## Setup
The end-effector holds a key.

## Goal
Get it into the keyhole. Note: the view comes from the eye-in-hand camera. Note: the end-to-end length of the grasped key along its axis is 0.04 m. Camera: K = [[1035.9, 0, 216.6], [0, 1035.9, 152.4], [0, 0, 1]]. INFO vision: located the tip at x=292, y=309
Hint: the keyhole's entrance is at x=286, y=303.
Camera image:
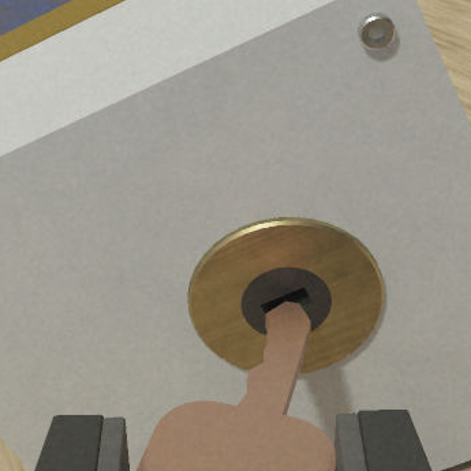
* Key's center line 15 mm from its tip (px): x=265, y=392
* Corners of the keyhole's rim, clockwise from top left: x=259, y=305, x=304, y=287, x=312, y=302, x=268, y=319
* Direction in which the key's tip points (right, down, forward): [0.28, -0.54, 0.79]
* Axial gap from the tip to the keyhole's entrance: 0.19 cm
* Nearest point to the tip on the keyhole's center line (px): x=287, y=312
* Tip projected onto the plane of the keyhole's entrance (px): x=291, y=300
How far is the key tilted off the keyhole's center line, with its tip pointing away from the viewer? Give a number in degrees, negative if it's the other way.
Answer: -1.6
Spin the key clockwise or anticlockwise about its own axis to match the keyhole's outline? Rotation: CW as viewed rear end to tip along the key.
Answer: Anticlockwise
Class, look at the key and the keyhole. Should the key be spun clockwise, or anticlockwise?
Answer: anticlockwise
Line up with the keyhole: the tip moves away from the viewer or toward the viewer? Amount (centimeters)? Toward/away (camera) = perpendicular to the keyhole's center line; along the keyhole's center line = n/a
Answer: 0.04 cm away
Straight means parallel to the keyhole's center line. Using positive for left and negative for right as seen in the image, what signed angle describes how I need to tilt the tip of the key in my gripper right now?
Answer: 17.4°
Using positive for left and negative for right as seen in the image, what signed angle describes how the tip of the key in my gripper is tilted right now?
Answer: -17.4°
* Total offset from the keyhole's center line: 0.08 cm
